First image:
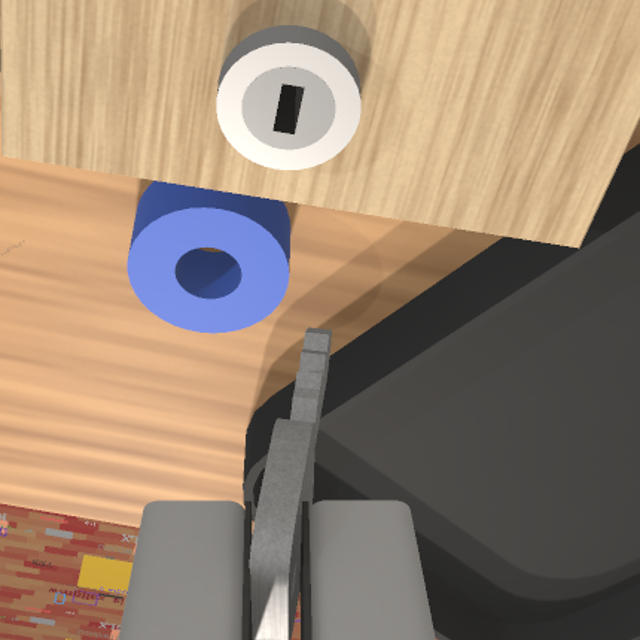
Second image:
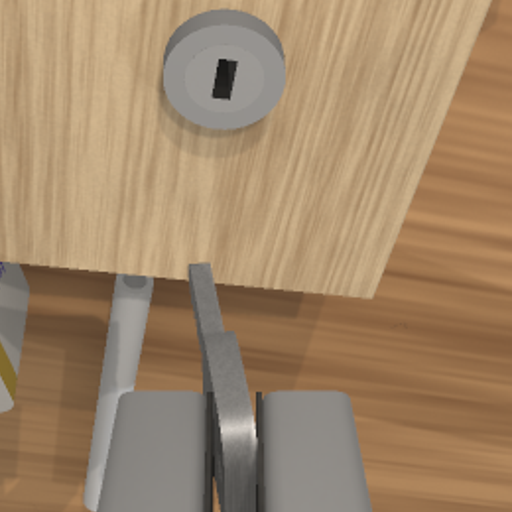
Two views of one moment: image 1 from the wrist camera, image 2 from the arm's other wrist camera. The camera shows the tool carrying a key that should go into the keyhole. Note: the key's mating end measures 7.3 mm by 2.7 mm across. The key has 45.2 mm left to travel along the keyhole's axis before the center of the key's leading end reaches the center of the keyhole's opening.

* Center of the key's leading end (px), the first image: (319, 335)
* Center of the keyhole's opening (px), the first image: (288, 109)
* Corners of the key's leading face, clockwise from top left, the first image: (308, 327), (331, 329), (331, 343), (308, 340)
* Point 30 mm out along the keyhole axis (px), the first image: (283, 245)
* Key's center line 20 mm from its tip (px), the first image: (294, 470)
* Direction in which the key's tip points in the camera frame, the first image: [0.15, -0.77, 0.62]
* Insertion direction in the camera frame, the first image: [0.03, -0.75, 0.66]
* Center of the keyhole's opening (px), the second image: (224, 79)
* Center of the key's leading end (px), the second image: (197, 269)
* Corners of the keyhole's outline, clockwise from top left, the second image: (218, 58), (237, 60), (230, 100), (211, 97)
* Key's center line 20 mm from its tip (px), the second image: (218, 378)
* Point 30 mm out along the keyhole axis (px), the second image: (228, 199)
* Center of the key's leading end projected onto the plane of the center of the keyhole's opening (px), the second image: (196, 75)
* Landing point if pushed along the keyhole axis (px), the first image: (320, 115)
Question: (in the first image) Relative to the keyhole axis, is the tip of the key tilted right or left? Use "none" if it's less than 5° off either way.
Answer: Right
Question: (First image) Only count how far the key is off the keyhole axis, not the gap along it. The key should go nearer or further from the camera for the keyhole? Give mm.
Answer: Nearer, 0.9 mm.
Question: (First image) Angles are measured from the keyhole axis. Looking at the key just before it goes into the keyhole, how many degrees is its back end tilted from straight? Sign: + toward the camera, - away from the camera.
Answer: -3°
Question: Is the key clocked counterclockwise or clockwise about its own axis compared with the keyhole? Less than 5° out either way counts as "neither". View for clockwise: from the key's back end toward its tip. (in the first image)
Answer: Counterclockwise
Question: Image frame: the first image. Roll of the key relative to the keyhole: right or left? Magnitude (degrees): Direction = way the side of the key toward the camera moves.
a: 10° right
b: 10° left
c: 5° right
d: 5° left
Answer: b
